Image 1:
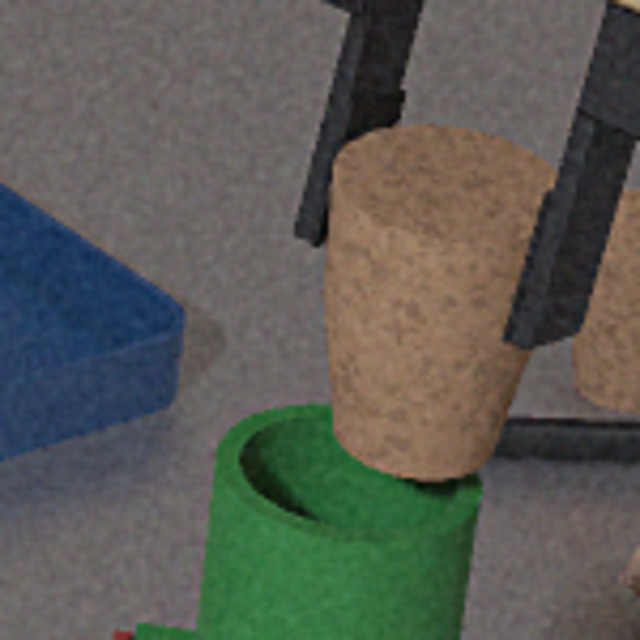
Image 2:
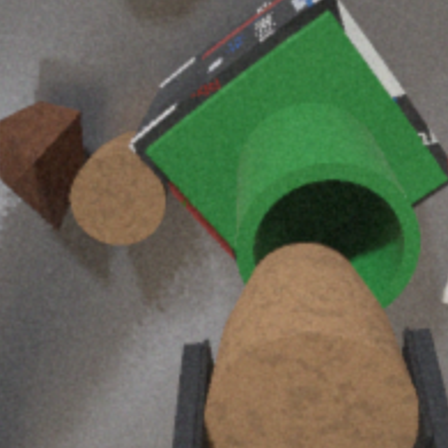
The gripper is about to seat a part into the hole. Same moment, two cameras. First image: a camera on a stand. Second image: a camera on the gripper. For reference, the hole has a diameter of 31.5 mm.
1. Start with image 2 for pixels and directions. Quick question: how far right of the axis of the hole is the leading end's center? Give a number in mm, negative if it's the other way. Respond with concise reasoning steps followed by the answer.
Leading end at (304,295), hole at (329,250)
Gap along the axis ≈ 6.6 mm
Pushed straight in, it lands at (301,279)
Its miss has a component of 32.5 px left
Scale that way ≈ 4.81 px/mm
Offset = 32.5 / 4.81 = 6.8 mm
=> -6.8
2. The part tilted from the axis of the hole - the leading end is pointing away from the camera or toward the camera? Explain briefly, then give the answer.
Leading end at (304,295)
30 mm back along its center line: (309,380)
If it were straight, that would be at (318,387)
The difference has a component of 8.3 px toward the camera
At about 4.77 px/mm, that's 8.3 / 4.77 = 1.7 mm
Its rear end leans asin(1.7 / 30) = 3° that way, so its leading end points away from the camera
=> away
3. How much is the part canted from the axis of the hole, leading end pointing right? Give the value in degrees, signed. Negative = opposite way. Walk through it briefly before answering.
Leading end at (304,295)
30 mm back along its center line: (309,380)
If it were straight, that would be at (318,387)
The difference has a component of 7.1 px left
At about 6.05 px/mm, that's 7.1 / 6.05 = 1.2 mm
Its rear end leans asin(1.2 / 30) = 2° that way, so its leading end points right
=> +2
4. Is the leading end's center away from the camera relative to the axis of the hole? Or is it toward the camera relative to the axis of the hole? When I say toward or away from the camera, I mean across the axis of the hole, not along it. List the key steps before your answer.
Image 2: leading end at (304,295), hole at (329,250)
Image 1: leading end at (412,433), hole at (347,471)
Let g be the gap along the axis, d the offset away from image 2's camera, and s the offset to the right in image 2
s ≈ -6.8 mm
In image 2 it looks 7.7 mm out along the axis: 0.46 g + 0.89 d + 0.05 s = 7.7
In image 1 it looks 6.8 mm out along the axis: 0.86 g + 0.46 d + 0.22 s = 6.8
Solving: g = 6.7 mm, d = 5.6 mm
=> away
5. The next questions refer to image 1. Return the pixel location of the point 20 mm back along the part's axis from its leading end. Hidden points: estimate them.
(430,316)
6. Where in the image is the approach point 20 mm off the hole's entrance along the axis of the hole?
(363,350)
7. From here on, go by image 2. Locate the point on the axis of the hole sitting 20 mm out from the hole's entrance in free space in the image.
(341,300)
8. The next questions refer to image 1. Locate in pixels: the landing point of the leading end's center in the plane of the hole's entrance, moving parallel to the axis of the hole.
(407,472)
